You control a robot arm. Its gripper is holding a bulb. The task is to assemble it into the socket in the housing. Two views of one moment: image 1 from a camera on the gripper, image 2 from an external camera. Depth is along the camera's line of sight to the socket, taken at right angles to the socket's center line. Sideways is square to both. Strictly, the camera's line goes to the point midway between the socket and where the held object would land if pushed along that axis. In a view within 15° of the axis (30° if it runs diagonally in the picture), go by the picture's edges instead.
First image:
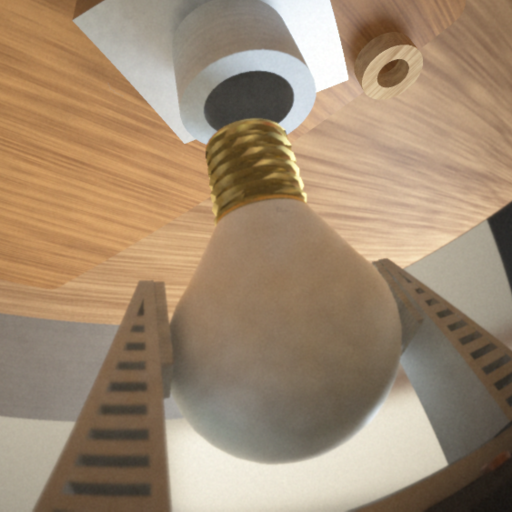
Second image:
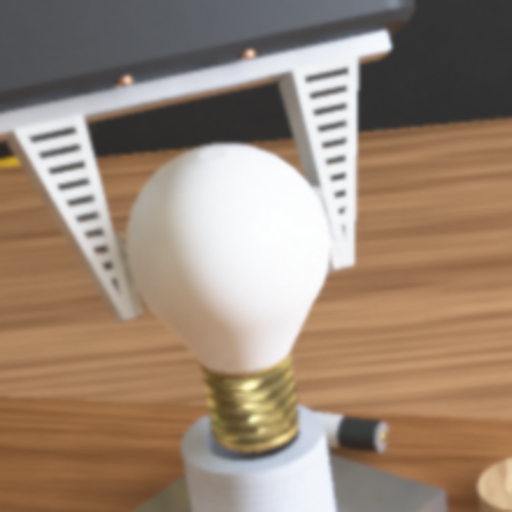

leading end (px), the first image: (246, 145)
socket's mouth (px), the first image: (249, 106)
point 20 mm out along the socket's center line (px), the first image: (265, 162)
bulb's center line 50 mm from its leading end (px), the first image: (279, 314)
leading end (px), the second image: (256, 429)
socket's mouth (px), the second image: (252, 436)
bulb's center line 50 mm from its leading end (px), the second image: (232, 273)
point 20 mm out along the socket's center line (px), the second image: (243, 376)
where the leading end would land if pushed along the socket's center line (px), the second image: (259, 451)
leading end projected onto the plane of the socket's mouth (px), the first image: (241, 126)
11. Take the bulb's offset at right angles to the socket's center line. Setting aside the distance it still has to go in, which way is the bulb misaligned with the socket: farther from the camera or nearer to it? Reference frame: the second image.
Nearer
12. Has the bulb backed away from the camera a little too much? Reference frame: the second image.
No
